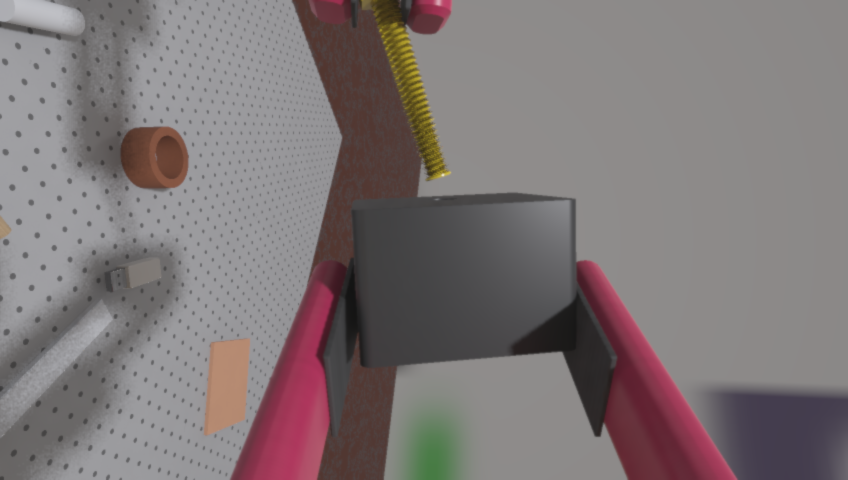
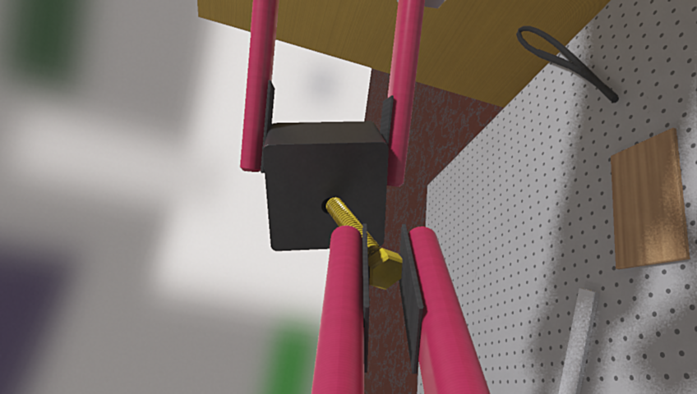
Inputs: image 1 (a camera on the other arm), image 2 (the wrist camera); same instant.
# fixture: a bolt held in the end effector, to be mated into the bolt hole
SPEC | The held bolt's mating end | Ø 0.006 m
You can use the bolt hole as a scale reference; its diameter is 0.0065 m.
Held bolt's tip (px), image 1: [438, 177]
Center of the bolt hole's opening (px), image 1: [442, 199]
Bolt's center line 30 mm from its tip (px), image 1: [395, 38]
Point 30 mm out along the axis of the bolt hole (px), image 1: [437, 59]
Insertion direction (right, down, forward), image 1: [0.04, 0.99, 0.13]
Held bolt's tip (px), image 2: [334, 205]
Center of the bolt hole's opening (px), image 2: [330, 206]
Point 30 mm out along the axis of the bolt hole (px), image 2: [336, 251]
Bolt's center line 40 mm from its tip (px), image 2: [384, 269]
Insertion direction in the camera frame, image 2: [-0.09, -0.41, 0.91]
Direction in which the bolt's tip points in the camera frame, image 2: [-0.35, -0.40, 0.85]
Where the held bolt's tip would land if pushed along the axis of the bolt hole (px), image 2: [333, 199]
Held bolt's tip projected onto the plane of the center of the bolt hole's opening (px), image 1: [439, 200]

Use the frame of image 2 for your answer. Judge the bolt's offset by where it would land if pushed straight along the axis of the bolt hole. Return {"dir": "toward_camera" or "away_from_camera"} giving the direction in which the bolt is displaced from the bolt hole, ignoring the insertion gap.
{"dir": "toward_camera"}

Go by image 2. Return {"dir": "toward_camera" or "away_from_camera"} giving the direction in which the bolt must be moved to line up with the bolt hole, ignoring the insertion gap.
{"dir": "away_from_camera"}

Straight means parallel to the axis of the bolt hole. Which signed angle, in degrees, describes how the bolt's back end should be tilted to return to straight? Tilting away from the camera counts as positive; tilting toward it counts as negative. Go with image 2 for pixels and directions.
-3°

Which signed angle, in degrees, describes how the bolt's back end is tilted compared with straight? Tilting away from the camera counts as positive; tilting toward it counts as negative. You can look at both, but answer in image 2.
+3°

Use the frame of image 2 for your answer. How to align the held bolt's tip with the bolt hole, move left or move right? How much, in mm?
Left, 1.4 mm

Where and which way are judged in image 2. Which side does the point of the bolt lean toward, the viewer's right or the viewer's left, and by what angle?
The viewer's left, 15°

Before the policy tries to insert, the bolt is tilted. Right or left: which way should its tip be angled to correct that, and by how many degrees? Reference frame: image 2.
Right, 15 degrees
